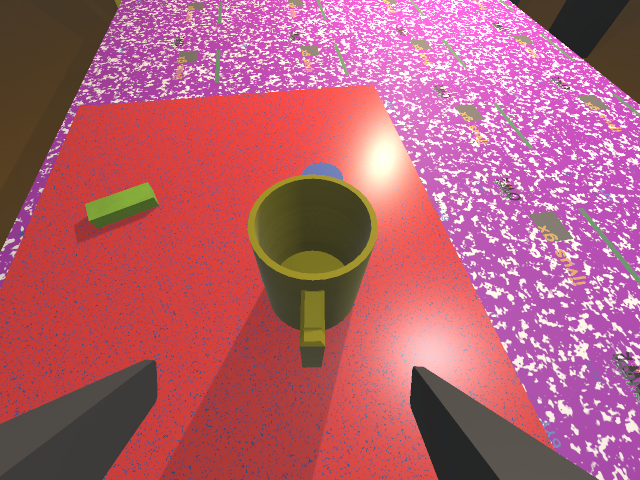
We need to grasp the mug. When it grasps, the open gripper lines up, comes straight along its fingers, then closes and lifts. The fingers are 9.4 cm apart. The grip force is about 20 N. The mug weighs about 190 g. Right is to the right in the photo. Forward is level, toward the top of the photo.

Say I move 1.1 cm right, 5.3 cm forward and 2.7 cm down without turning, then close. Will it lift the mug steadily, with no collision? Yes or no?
Yes

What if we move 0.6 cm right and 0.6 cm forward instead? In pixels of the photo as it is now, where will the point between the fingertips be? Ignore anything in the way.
[301, 364]

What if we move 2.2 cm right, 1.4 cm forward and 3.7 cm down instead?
[335, 362]

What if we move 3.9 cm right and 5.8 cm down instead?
[365, 396]

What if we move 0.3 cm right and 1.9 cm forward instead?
[296, 330]
